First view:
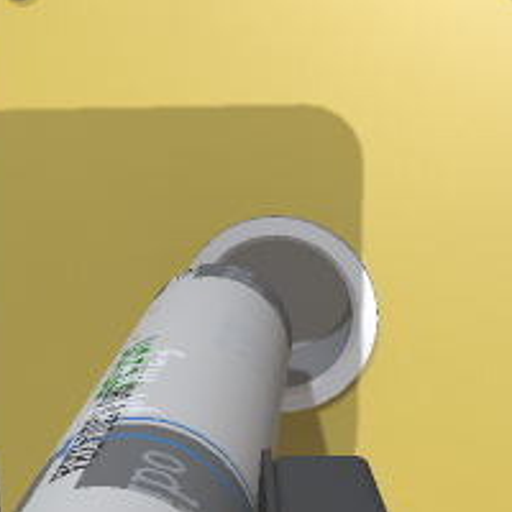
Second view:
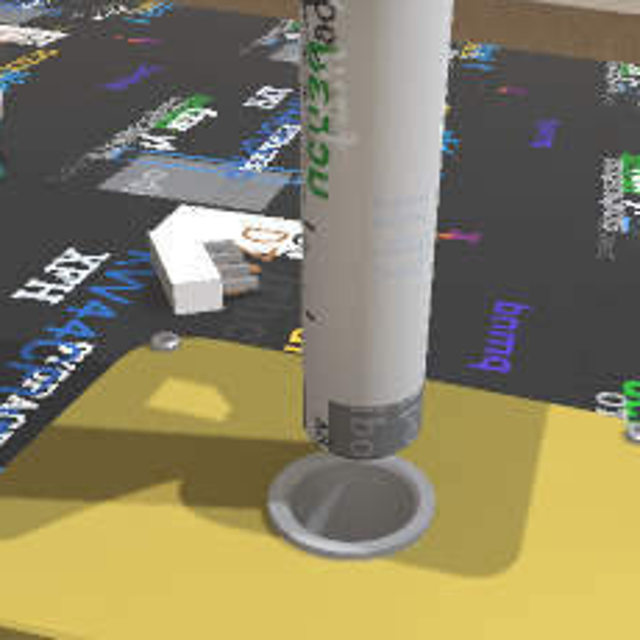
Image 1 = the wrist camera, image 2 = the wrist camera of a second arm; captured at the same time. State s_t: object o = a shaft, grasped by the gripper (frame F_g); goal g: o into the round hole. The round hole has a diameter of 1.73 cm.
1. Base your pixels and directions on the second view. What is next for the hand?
Shift the shaft 1 mm to the left and 6 mm nearer to the camera. Then push it straight in.
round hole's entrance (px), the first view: (276, 315)
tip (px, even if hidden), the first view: (219, 331)
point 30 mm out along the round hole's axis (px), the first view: (261, 382)
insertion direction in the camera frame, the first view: [0.15, -0.11, 0.98]
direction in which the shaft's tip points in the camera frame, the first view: [0.15, -0.11, 0.98]
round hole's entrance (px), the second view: (352, 496)
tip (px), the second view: (362, 434)
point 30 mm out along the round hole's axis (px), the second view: (358, 301)
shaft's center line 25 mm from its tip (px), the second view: (367, 270)
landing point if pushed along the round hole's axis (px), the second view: (360, 470)
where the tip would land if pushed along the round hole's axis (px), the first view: (224, 319)
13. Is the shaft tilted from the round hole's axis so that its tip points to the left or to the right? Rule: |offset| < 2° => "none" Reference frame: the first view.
none
